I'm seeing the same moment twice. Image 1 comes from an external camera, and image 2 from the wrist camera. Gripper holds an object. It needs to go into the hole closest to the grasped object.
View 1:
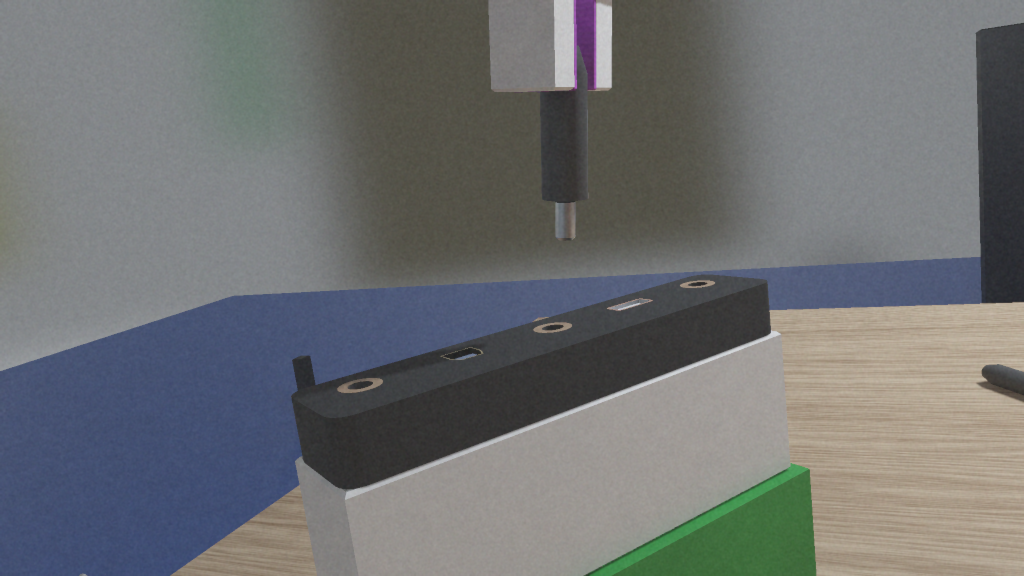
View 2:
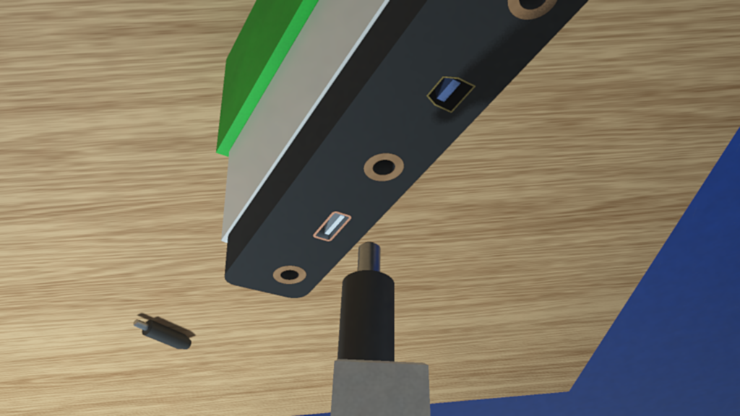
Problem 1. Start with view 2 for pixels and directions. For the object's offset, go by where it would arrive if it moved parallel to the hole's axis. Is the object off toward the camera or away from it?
away

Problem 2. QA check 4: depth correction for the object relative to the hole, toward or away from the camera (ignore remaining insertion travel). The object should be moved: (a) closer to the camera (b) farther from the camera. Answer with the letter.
a

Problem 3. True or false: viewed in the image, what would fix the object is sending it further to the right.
True

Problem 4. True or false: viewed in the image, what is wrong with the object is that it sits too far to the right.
False

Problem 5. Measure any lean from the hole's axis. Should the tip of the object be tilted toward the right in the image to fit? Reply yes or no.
no

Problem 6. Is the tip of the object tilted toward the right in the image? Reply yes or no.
yes

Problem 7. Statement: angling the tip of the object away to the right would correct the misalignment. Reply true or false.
false
